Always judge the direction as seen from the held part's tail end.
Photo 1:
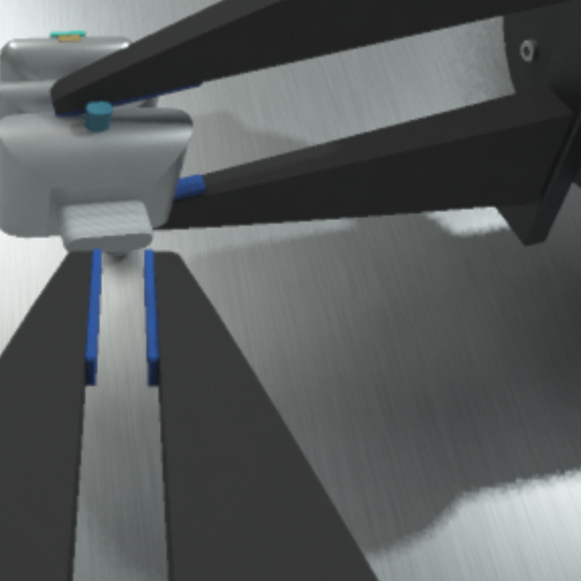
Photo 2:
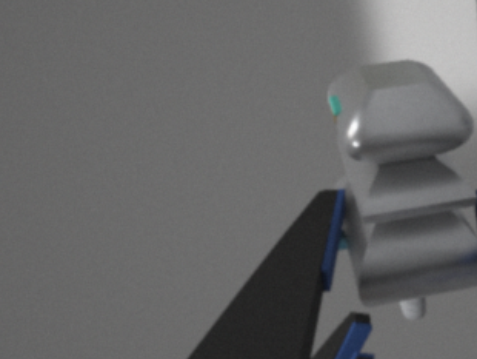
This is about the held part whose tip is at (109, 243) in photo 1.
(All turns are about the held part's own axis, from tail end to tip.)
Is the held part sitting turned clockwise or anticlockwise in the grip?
Anticlockwise
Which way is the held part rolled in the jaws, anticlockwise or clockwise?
Anticlockwise
